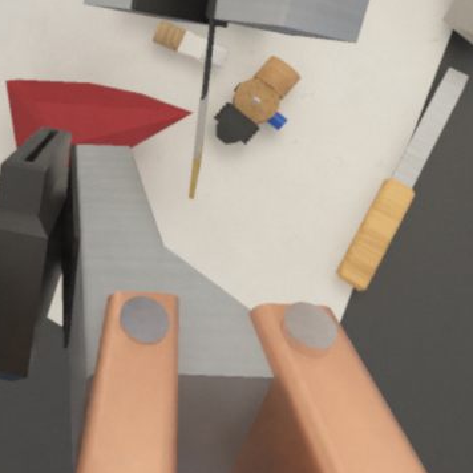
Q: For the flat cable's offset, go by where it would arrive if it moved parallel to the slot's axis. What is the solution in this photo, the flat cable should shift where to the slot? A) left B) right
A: A
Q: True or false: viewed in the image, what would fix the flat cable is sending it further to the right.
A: False
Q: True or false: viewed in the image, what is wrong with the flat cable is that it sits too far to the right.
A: True
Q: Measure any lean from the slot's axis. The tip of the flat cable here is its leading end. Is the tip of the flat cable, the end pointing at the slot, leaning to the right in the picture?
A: Yes
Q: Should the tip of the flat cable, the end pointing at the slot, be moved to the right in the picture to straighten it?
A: No
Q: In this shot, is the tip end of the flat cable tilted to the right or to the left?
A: It's tilted to the right.
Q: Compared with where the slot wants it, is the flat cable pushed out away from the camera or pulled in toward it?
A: Pulled in
